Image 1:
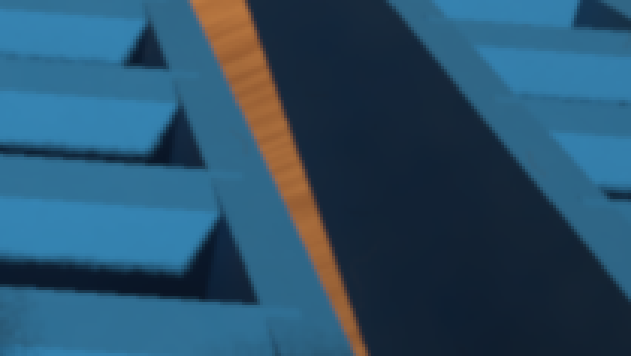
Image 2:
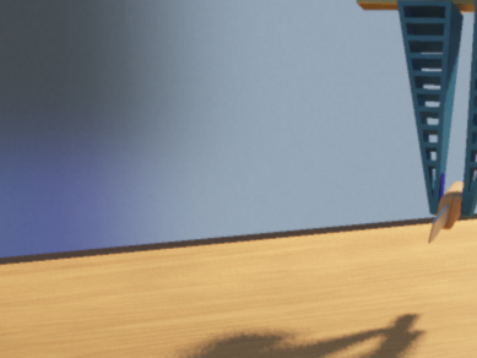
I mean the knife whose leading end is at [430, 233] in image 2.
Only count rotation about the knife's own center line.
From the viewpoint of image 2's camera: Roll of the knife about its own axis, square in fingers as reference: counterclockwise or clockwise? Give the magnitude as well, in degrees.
clockwise, 12°
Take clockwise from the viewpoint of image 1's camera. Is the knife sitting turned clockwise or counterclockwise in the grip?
counterclockwise
